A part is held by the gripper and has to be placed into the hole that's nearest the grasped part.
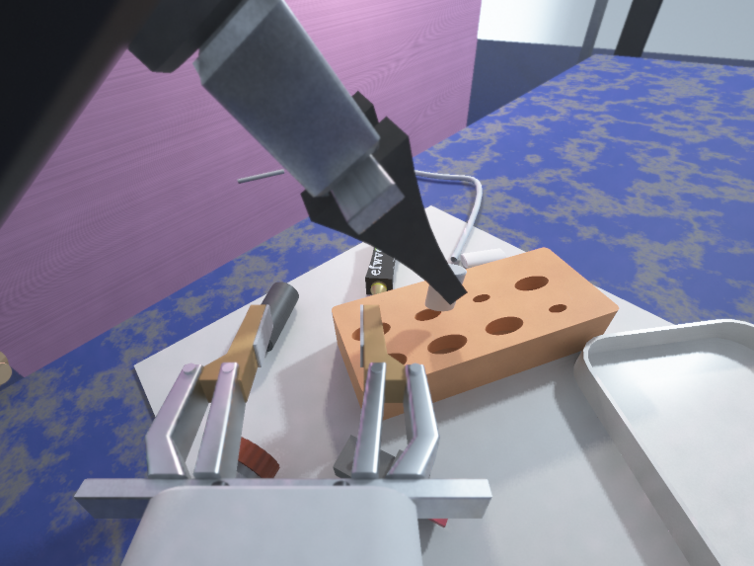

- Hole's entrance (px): x=428, y=314
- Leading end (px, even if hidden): x=439, y=305
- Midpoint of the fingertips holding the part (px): x=448, y=284
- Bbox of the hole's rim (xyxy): [414, 308, 441, 320]
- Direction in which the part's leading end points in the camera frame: [0.02, 0.56, 0.83]
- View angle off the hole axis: 43.1 degrees
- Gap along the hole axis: 13 mm
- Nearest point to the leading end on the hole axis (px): x=429, y=300
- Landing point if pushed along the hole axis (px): x=437, y=320

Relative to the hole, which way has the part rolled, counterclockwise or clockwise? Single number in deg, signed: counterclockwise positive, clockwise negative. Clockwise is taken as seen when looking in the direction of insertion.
-26.8

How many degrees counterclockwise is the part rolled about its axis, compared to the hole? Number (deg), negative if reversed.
-26.8

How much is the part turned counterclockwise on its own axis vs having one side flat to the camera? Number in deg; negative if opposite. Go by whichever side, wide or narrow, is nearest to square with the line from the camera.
12.3

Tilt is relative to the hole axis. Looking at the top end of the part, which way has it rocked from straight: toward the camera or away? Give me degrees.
Toward the camera, 11.6°

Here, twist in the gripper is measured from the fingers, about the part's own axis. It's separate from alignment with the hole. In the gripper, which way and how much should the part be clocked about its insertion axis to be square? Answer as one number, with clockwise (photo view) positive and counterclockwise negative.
-25.7°

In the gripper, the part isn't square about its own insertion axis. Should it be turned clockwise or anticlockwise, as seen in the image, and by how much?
anticlockwise, 25.7°

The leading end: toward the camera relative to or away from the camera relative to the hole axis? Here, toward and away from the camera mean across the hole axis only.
Toward

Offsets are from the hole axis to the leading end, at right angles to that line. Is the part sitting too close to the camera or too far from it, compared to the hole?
Too close

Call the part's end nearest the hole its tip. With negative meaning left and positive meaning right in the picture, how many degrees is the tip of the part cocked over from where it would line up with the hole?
-4.9°

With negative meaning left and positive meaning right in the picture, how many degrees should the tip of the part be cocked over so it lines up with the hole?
4.9°
